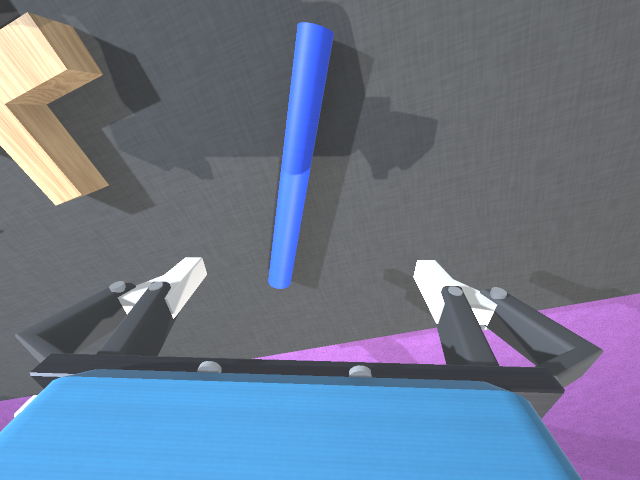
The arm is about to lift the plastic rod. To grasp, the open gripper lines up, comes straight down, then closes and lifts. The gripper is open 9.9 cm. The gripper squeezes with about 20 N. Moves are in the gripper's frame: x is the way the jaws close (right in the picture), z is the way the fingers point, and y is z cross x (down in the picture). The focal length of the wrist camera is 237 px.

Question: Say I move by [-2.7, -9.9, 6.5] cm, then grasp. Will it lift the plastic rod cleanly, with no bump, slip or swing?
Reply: Yes
